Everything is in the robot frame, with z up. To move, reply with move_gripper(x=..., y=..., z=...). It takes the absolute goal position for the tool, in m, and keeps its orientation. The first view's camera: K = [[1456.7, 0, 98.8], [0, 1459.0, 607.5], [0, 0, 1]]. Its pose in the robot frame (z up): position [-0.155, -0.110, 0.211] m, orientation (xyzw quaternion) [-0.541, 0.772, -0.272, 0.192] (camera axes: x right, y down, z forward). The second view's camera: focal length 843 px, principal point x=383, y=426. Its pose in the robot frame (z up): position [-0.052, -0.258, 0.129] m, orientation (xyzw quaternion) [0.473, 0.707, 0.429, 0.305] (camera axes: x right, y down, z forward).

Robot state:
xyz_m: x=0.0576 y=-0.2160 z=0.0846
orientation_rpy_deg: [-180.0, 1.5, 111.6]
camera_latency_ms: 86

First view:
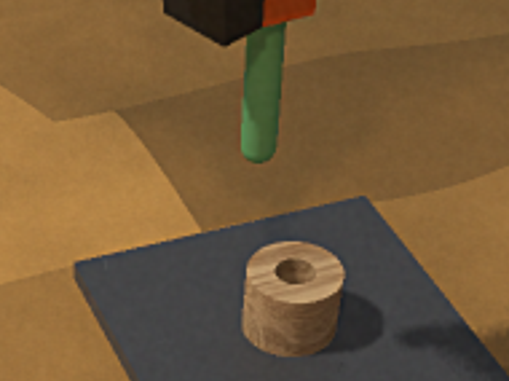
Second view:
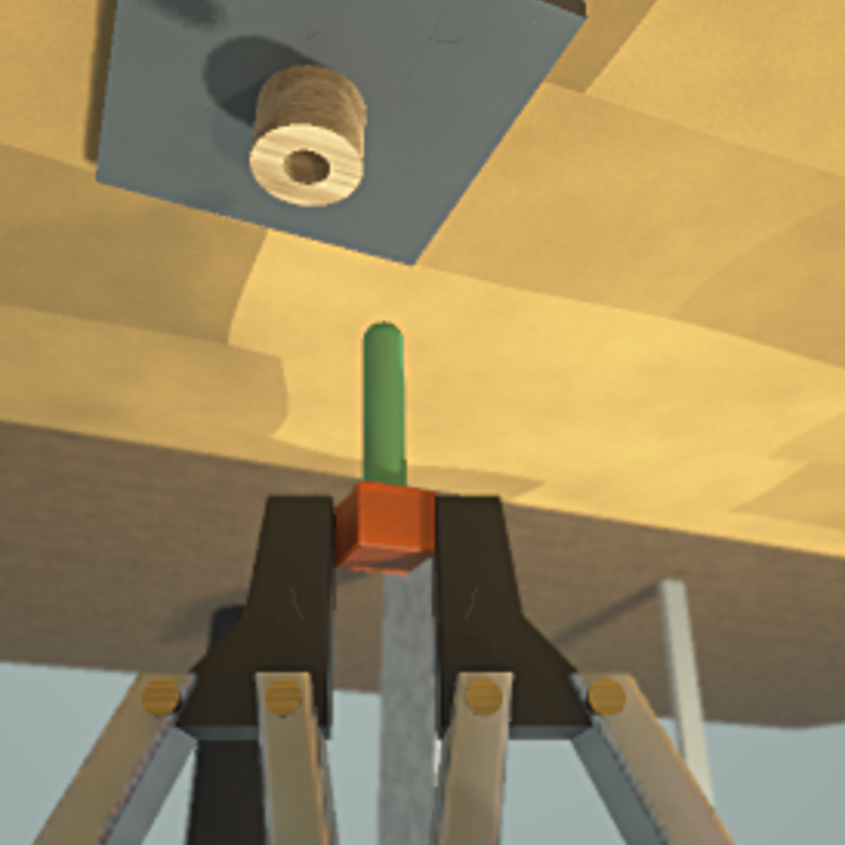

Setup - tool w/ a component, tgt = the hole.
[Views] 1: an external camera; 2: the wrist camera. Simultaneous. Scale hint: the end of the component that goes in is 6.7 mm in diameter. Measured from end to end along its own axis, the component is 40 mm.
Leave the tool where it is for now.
move_gripper(x=0.0576, y=-0.2160, z=0.0846)
